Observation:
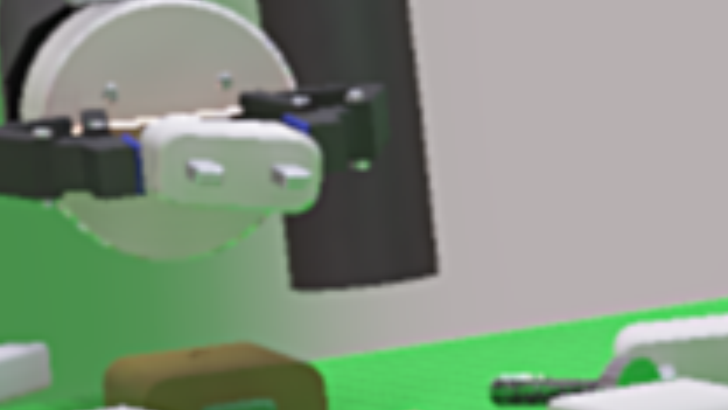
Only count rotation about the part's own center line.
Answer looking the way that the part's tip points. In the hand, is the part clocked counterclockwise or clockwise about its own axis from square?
counterclockwise
